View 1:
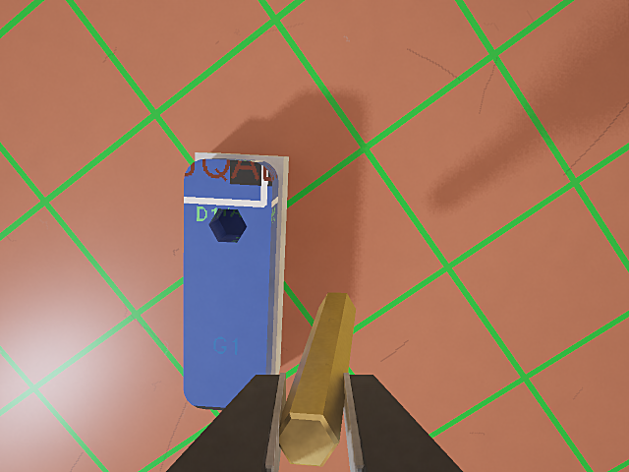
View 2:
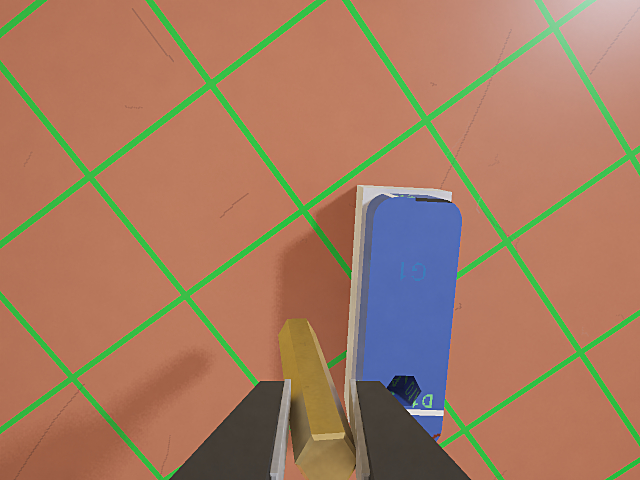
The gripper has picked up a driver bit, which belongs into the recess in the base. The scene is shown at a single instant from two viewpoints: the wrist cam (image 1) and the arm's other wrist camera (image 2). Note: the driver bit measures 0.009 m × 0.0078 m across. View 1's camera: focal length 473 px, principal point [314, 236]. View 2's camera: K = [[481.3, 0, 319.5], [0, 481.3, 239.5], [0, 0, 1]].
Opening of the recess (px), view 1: [227, 225]
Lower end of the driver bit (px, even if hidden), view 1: [337, 307]
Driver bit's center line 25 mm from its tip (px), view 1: [327, 351]
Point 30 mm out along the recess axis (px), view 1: [194, 249]
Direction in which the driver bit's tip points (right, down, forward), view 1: [0.13, -0.19, 0.97]
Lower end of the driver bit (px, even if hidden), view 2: [296, 333]
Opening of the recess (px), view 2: [403, 390]
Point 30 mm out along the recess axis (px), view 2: [433, 460]
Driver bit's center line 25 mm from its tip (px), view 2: [307, 376]
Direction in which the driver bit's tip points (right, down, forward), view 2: [-0.13, -0.13, 0.98]
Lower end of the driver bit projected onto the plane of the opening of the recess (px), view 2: [297, 323]
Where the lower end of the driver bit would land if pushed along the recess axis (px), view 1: [337, 298]
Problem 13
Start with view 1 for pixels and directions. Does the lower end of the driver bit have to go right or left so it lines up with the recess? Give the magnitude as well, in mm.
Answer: 27.9 mm left
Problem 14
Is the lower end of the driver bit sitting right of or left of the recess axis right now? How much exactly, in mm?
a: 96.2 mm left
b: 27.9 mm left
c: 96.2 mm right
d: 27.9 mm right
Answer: d
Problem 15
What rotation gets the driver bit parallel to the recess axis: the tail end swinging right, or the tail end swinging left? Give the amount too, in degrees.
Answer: 6° right
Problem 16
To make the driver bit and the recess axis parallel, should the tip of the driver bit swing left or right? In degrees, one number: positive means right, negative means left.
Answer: -6
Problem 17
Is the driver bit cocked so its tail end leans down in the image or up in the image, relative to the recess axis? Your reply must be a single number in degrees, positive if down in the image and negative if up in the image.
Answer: +1
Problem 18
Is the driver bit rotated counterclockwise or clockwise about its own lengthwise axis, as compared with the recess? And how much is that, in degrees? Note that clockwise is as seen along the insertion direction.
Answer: 3° counterclockwise
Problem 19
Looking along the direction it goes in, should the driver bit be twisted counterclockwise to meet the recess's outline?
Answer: No.
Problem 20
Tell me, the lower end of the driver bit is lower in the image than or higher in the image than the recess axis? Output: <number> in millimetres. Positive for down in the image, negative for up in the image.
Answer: +18.8
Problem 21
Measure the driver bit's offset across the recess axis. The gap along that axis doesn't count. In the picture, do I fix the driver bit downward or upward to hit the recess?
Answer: Fix it upward in the picture.
